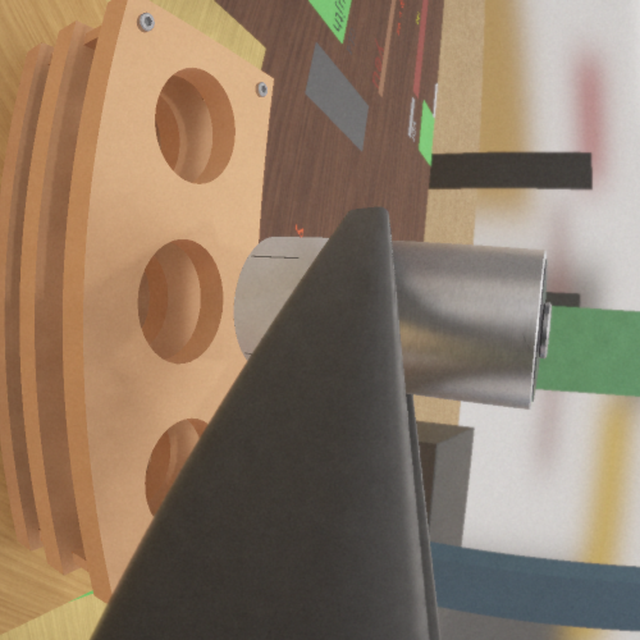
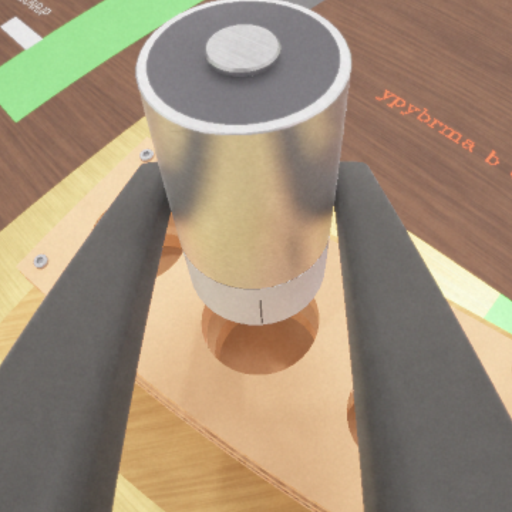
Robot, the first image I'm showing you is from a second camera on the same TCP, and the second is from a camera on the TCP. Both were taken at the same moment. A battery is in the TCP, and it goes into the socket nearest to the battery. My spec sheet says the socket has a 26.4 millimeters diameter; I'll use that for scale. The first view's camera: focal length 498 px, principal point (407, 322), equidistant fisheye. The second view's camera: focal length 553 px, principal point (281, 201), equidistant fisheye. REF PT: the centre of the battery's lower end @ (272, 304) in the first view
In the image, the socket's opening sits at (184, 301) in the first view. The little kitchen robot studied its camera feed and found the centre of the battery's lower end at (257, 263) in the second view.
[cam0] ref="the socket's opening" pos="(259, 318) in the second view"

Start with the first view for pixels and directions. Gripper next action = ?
Tilt the battery's back end 2° toward the top of the picture and 2° toward the viewer, pivoting on its tip. Shift the battery 2.6 mm toward the viewer. Then slide it straight in.
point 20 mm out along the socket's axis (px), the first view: (258, 305)
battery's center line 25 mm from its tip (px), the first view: (395, 316)
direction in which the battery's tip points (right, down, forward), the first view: [-0.95, -0.10, 0.29]
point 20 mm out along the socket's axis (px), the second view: (250, 277)
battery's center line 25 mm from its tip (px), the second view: (251, 182)
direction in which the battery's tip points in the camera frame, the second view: [0.00, 0.59, 0.81]
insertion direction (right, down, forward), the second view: [0.05, 0.58, 0.81]
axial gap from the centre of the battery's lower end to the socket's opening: 21.5 mm
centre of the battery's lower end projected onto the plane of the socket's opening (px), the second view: (265, 309)
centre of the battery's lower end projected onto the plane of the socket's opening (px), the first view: (192, 300)
